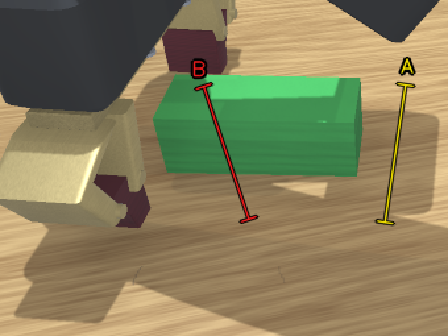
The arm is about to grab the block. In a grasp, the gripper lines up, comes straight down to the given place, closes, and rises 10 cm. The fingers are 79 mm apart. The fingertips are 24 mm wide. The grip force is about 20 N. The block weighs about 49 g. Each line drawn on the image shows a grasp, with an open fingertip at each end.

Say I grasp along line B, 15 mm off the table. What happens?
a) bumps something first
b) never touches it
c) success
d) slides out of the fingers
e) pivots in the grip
c
